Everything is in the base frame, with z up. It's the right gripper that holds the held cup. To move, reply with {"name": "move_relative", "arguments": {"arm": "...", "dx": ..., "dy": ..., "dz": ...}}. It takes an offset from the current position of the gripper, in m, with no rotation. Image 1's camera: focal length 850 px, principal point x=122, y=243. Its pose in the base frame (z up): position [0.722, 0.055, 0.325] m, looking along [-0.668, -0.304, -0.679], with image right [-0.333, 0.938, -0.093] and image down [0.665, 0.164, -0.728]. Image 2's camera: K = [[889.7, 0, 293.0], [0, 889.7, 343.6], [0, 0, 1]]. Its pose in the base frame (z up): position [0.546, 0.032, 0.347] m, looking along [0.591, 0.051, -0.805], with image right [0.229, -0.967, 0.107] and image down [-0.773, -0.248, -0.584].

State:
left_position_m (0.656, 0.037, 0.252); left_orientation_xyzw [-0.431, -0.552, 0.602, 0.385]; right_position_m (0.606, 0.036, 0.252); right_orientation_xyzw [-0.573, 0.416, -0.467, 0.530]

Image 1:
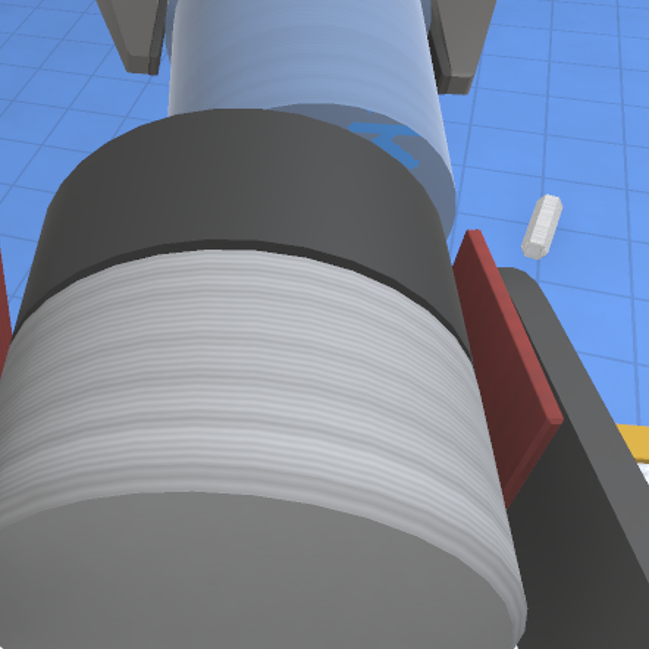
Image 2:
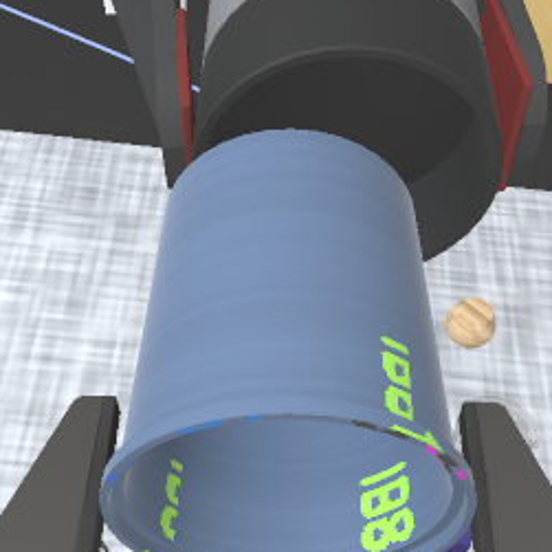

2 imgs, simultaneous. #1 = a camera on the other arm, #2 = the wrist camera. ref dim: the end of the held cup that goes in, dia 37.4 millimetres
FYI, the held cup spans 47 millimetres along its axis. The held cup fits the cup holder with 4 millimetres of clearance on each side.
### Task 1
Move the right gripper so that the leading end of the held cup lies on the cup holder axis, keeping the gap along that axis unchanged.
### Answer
{"name": "move_relative", "arguments": {"arm": "right", "dx": 0.002, "dy": -0.008, "dz": 0.001}}

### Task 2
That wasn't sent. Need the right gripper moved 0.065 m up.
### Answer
{"name": "move_relative", "arguments": {"arm": "right", "dx": 0.000, "dy": 0.000, "dz": 0.065}}
